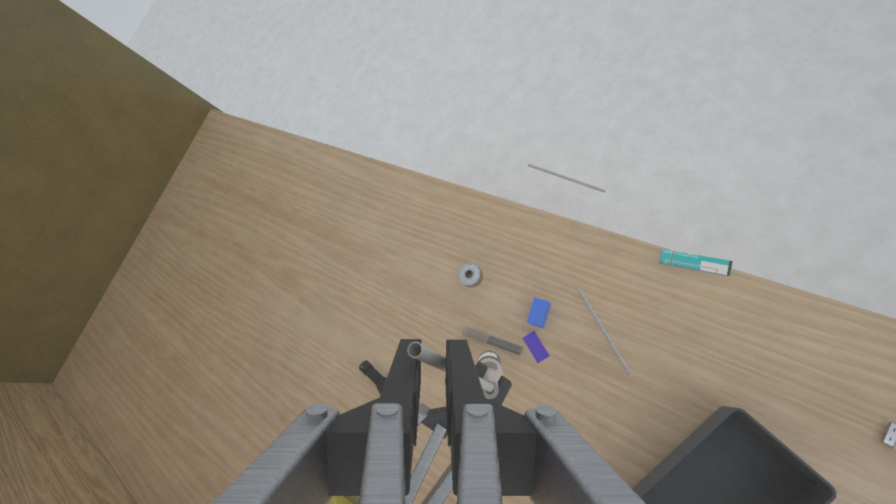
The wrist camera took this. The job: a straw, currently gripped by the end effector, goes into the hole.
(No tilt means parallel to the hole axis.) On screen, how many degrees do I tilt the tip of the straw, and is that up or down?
14.3°, up
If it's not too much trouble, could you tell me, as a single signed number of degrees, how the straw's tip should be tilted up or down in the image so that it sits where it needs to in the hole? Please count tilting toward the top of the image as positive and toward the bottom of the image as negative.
+14.3°
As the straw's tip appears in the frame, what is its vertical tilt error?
Tip tilted down
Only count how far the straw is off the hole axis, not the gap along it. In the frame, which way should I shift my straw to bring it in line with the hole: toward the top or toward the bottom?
bottom
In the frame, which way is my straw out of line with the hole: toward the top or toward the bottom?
top
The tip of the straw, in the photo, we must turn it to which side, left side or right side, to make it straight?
left
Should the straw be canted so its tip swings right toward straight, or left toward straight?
Left
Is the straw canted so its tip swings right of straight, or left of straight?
Right
